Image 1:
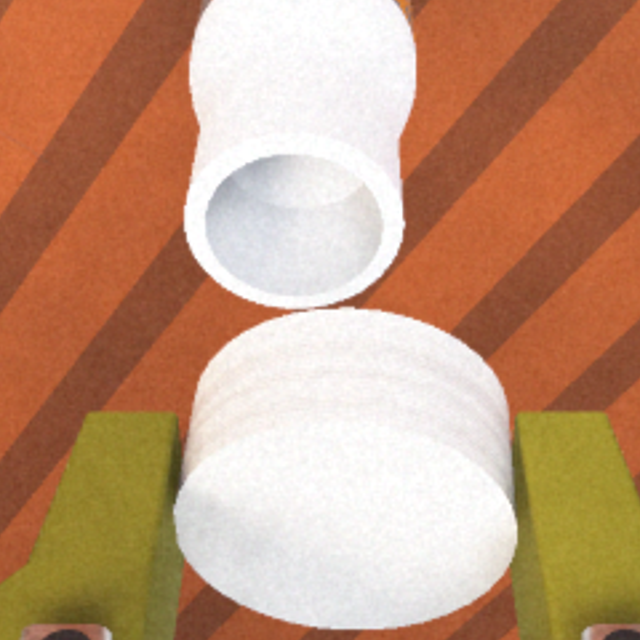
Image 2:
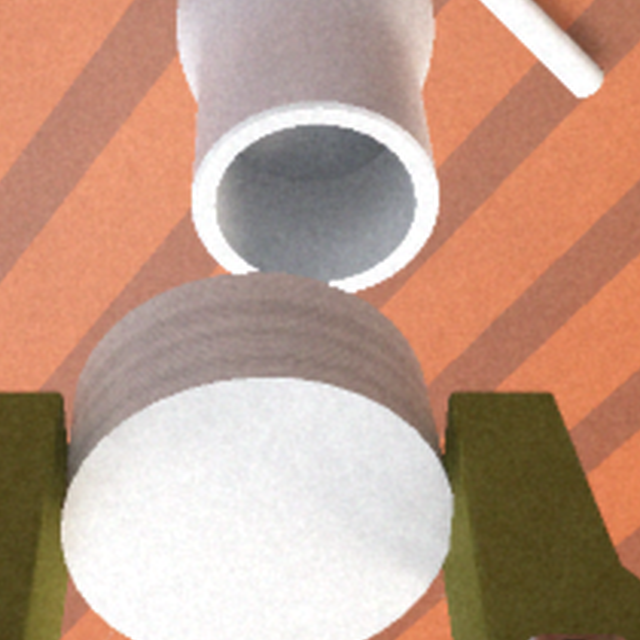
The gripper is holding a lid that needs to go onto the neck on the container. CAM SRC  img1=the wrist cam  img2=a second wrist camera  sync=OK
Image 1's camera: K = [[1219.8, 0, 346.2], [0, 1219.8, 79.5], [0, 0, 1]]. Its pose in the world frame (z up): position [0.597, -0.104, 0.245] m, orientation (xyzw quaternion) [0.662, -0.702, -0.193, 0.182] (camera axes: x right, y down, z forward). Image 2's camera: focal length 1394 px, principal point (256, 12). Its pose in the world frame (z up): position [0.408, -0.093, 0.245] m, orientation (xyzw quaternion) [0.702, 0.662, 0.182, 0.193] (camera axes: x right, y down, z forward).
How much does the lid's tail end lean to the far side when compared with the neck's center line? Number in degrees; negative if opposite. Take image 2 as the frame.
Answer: -5
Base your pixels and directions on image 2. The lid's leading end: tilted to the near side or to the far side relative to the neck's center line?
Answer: Far side
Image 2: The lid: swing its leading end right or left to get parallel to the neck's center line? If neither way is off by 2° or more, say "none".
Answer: Right
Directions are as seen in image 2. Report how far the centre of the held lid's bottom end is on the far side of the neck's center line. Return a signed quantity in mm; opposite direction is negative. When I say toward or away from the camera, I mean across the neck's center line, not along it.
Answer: -0.9
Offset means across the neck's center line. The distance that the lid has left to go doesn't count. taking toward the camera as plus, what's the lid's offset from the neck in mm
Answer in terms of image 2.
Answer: +0.9 mm
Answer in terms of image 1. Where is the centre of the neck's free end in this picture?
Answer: (294, 227)
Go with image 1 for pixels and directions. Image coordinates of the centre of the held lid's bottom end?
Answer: (351, 416)
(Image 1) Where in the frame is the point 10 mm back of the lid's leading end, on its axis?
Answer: (346, 500)
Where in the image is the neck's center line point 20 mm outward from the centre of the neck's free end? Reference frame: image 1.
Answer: (287, 339)
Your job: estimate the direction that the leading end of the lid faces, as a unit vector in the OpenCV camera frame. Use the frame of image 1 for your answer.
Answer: [0.05, -0.58, 0.81]
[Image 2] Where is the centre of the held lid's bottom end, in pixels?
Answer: (251, 414)
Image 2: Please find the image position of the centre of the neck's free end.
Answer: (315, 206)
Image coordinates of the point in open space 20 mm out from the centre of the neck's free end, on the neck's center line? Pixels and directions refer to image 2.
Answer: (322, 335)
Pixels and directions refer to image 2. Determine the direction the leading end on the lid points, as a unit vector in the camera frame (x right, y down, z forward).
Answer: [-0.05, -0.44, 0.90]
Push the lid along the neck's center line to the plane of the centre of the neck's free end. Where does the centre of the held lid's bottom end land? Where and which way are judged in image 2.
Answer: (251, 201)
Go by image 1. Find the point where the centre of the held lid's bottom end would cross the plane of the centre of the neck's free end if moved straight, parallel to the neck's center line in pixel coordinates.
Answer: (350, 231)
